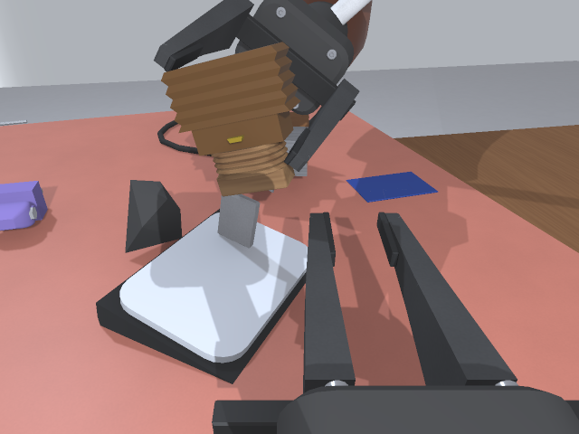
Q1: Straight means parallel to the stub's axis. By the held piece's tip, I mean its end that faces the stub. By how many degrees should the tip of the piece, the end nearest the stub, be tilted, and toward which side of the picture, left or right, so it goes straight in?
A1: 23° to the left
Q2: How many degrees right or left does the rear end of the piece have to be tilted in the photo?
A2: 23° right.
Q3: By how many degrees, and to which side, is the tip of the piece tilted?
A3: 23° to the right
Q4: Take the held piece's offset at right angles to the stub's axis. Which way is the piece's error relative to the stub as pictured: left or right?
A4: Right
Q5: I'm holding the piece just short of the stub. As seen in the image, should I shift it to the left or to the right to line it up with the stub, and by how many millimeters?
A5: To the left, 7.0 mm
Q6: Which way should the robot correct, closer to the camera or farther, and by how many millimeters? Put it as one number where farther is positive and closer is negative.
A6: +6.3 mm
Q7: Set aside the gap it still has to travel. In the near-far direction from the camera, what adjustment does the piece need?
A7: Move it farther from the camera.
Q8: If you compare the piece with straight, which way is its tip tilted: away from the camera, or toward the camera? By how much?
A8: Toward the camera, 12 degrees
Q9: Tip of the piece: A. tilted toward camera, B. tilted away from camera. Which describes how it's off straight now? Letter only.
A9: A
